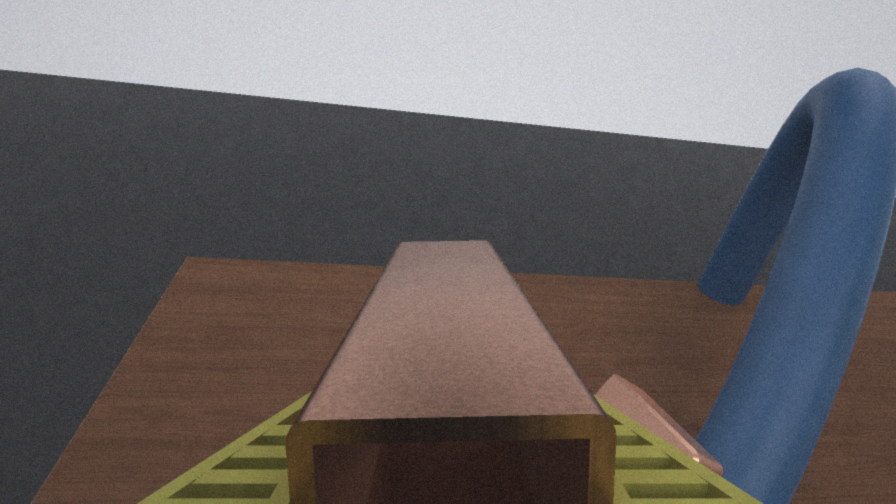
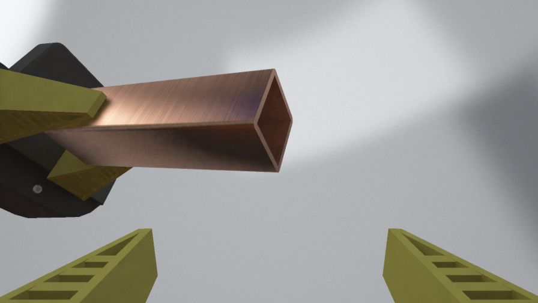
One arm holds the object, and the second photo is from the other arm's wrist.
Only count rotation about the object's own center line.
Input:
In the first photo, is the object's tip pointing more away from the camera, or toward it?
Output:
Away
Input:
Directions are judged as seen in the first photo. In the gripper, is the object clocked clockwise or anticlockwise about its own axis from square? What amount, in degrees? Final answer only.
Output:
0.9° anticlockwise
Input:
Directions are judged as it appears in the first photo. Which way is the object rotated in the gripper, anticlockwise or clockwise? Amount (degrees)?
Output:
0.9° anticlockwise
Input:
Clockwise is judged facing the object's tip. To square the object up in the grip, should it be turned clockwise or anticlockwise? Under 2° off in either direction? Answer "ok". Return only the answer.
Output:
ok
